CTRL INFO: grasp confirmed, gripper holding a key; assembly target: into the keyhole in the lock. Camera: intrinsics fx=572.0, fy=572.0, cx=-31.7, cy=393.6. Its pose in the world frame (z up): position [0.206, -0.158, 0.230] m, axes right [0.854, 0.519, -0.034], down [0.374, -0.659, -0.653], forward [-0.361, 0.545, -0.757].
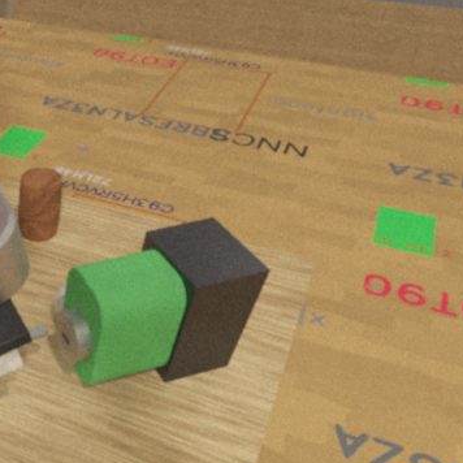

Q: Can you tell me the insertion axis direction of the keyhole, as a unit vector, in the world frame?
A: [0.67, 0.75, 0.00]

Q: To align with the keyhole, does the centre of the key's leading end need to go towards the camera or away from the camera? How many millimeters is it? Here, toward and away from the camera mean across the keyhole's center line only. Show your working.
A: Leading end at (46, 329), keyhole at (65, 338)
Gap along the axis ≈ 6.5 mm
Pushed straight in, it lands at (58, 326)
Its miss has a component of 4.4 px away from the camera
Scale that way ≈ 0.68 px/mm
Offset = 4.4 / 0.68 = 6.5 mm
=> Towards, 6.5 mm

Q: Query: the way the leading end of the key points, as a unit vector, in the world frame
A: [0.67, 0.75, 0.00]

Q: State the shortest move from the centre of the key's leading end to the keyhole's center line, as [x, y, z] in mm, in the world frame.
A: [7.0, -6.2, 0.1]

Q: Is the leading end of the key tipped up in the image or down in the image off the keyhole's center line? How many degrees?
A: 0°

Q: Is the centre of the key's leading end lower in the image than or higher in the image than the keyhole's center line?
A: Higher
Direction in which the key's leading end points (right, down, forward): [0.96, -0.24, 0.17]
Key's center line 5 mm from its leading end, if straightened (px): (37, 331)
